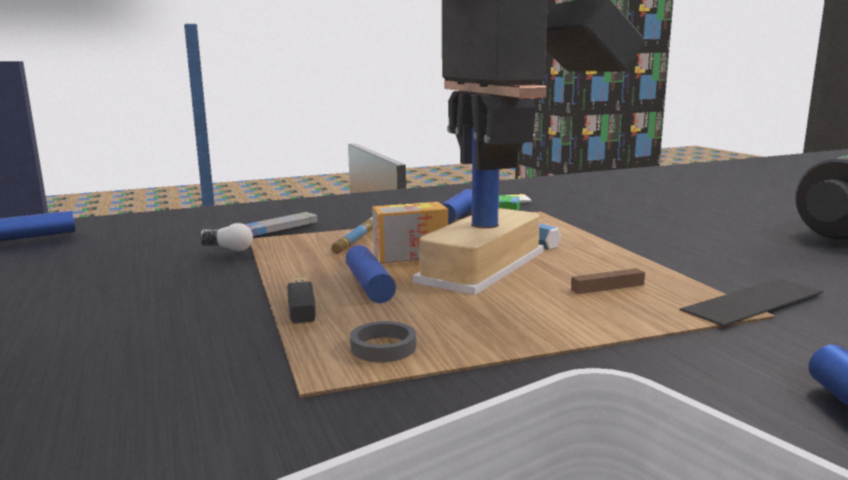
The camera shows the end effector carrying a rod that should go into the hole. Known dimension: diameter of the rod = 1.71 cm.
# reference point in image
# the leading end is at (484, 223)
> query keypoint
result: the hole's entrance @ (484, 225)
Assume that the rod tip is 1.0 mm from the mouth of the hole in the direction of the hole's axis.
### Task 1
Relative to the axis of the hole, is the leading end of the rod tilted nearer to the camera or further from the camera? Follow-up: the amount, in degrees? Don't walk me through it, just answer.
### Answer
0 degrees
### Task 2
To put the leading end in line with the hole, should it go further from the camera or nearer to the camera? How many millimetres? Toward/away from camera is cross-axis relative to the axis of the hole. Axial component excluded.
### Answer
Hard to tell from this view: somewhere between 4 mm nearer and 8 mm further. I'd look again from closer, or from another side.
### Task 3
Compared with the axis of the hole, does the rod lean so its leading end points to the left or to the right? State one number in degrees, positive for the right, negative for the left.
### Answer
0
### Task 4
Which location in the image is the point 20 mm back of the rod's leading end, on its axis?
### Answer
(485, 192)
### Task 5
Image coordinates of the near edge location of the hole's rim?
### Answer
(484, 228)
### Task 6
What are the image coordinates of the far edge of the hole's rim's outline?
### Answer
(484, 221)
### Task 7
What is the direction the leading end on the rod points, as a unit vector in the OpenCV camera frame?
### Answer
[0.01, 0.96, 0.27]
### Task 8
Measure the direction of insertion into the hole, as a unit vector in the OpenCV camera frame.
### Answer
[0.01, 0.96, 0.27]
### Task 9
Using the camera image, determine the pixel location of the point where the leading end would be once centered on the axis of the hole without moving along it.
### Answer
(484, 223)
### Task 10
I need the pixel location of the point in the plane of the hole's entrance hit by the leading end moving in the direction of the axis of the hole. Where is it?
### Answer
(484, 225)
